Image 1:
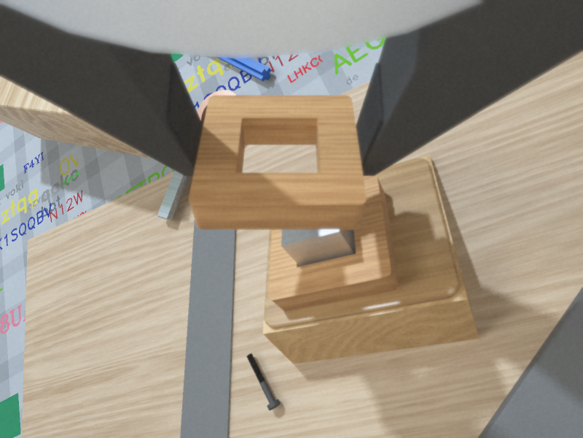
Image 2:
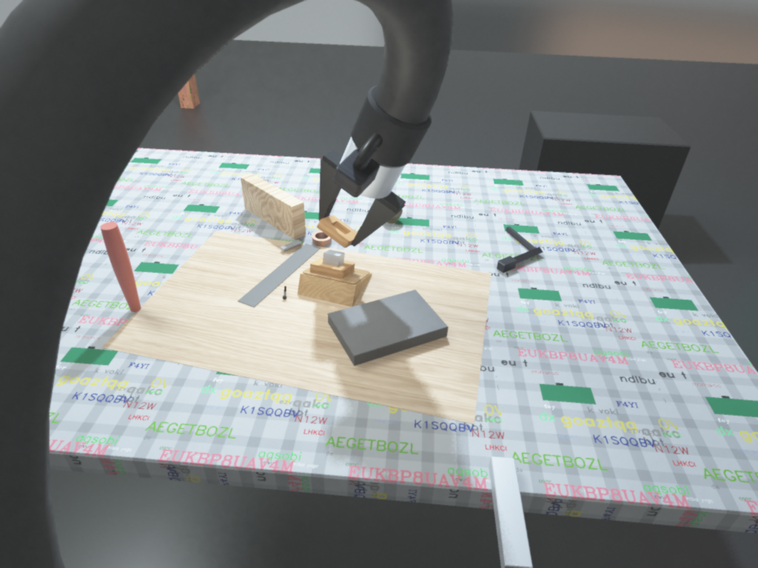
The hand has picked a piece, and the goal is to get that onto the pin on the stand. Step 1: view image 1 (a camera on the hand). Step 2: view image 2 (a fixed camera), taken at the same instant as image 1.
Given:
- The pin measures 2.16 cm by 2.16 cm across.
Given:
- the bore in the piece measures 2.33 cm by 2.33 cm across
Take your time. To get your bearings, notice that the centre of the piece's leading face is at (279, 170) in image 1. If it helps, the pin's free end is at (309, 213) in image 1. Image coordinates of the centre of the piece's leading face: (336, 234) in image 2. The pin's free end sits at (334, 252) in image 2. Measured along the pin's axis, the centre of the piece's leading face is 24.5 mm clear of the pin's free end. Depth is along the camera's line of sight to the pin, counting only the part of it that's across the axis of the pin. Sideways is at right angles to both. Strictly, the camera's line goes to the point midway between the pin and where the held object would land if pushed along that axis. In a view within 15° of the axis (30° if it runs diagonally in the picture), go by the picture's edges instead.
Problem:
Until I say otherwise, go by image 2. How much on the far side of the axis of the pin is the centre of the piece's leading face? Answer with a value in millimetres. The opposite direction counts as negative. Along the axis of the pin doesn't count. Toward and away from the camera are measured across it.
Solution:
-0.6
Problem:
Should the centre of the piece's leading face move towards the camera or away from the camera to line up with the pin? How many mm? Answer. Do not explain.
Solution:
away, 0.6 mm
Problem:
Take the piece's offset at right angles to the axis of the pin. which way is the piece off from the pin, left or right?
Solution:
right
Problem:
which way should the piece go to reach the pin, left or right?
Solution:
left
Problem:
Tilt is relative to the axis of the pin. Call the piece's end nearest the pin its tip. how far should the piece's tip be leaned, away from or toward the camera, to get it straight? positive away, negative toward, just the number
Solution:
-9°
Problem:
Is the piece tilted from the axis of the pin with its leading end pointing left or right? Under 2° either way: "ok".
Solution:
left
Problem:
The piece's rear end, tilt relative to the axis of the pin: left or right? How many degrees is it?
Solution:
right, 24°
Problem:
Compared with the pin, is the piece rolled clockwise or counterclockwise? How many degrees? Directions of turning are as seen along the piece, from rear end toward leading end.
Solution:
counterclockwise, 1°
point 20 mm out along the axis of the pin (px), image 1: (284, 179)
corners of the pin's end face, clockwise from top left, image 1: (283, 198), (336, 182), (339, 231), (281, 246)
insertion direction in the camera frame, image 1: [0.43, 0.55, 0.72]
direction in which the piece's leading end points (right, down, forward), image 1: [0.00, 0.61, 0.79]
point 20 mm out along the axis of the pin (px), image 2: (335, 237)
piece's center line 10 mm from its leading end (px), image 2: (340, 228)
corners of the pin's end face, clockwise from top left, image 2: (323, 252), (329, 249), (345, 252), (339, 256)
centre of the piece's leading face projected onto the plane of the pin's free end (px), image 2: (334, 252)
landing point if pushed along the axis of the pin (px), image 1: (311, 213)
